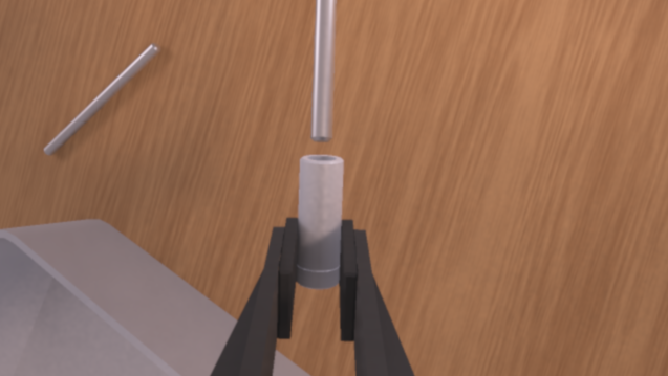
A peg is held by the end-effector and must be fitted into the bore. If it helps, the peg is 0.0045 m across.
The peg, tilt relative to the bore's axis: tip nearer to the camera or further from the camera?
Nearer

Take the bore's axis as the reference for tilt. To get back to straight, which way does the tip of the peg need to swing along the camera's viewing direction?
Away from the camera

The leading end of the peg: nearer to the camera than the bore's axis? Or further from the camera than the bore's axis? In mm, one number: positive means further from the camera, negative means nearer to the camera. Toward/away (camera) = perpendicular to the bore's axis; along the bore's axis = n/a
4.0

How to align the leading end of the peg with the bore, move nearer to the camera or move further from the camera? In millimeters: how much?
Nearer, 4.0 mm
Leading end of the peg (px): (321, 141)
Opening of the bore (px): (321, 158)
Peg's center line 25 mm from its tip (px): (325, 25)
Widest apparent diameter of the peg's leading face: 15 px
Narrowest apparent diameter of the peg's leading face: 2 px
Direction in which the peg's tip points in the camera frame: [-0.03, 0.98, -0.19]
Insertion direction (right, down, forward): [-0.04, 1.00, 0.09]
